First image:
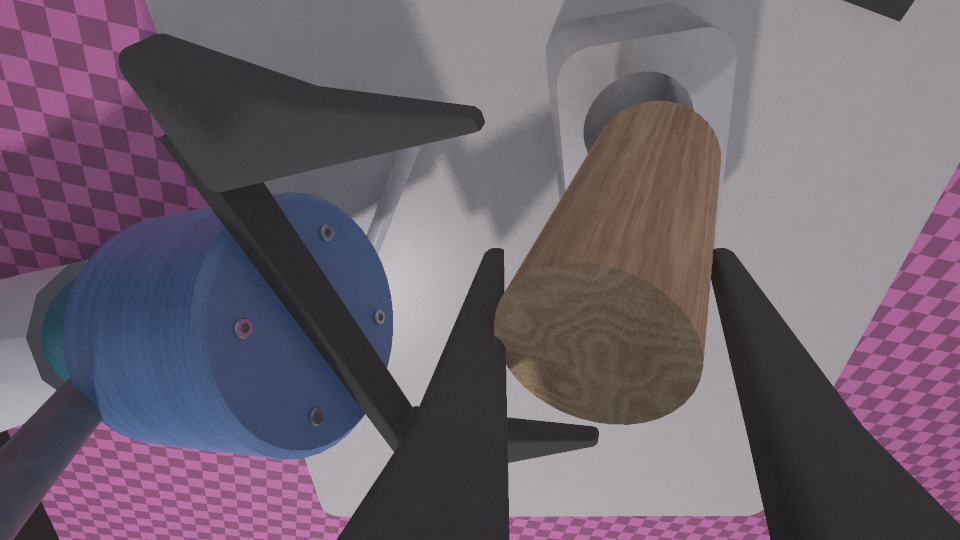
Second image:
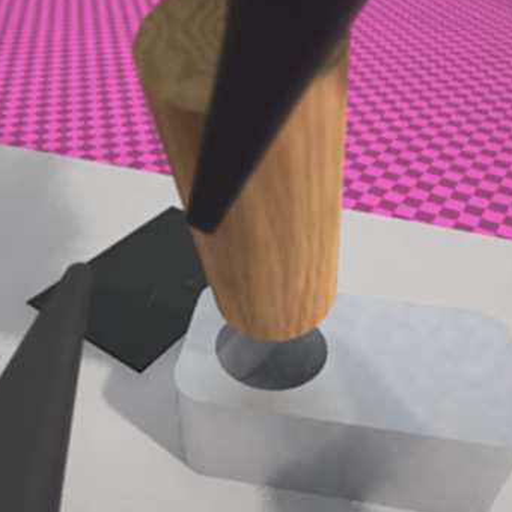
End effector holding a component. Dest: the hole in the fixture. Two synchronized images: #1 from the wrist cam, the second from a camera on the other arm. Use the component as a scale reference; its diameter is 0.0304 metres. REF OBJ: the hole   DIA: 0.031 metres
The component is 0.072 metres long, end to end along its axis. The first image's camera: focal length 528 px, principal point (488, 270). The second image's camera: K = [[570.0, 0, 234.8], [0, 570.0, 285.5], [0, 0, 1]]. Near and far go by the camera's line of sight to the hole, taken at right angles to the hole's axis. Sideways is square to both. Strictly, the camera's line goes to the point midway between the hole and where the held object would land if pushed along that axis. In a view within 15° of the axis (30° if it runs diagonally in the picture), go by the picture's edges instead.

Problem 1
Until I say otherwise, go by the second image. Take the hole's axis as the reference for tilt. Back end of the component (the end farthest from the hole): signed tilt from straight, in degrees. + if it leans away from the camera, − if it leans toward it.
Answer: -20.8°
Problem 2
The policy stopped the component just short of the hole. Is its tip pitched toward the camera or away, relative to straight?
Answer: Its tip is pitched away from the camera.
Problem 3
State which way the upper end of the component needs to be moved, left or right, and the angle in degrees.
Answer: Right, 5.7 degrees
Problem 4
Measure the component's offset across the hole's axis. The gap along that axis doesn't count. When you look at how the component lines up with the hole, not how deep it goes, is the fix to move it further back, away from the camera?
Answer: Yes
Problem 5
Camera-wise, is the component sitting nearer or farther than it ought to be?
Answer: nearer
